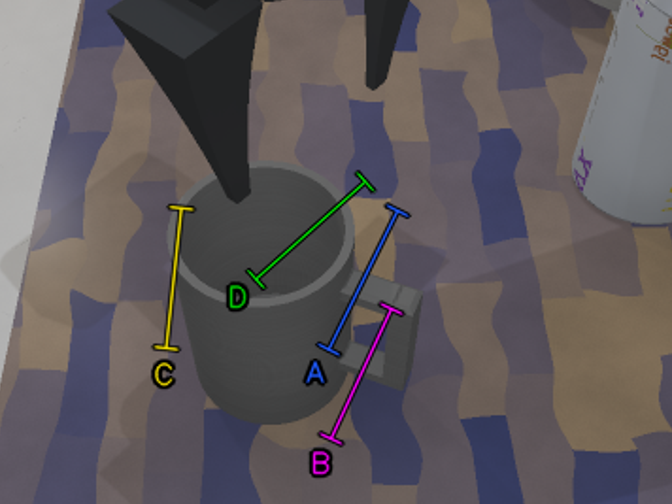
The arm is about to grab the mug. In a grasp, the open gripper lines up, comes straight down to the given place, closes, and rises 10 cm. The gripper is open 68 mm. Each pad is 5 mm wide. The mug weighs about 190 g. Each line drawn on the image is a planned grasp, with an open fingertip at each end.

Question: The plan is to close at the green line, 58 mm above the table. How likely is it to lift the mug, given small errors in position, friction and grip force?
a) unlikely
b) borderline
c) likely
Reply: c
